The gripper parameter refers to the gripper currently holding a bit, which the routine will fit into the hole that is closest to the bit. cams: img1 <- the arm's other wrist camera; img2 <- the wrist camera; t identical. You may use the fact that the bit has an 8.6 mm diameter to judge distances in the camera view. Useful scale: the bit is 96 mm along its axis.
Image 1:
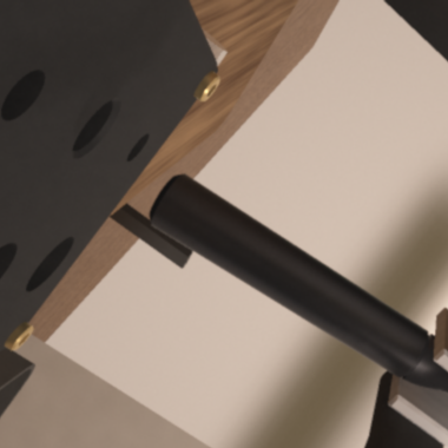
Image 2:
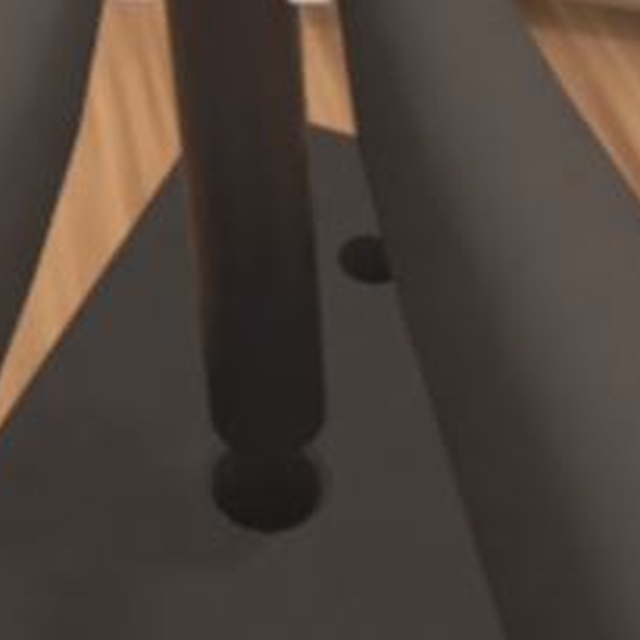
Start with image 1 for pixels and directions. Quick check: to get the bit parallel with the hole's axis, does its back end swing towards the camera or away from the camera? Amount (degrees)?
Away, 2°

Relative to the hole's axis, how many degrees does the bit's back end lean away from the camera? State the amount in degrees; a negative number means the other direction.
-2

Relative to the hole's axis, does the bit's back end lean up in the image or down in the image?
Up

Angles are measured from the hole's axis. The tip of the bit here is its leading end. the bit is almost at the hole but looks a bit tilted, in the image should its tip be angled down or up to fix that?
its tip should be angled up.

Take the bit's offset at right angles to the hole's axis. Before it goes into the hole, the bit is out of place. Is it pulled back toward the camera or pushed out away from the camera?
Pulled back
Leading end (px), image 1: (163, 196)
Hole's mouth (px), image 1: (96, 128)
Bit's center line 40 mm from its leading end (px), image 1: (400, 346)
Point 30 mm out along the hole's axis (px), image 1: (274, 262)
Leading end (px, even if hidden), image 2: (269, 418)
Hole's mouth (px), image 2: (265, 478)
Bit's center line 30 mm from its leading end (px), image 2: (240, 100)
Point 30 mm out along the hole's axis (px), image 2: (278, 195)
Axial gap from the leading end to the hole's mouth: 12.7 mm
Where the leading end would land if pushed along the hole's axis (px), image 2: (263, 530)
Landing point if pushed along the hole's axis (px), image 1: (80, 134)
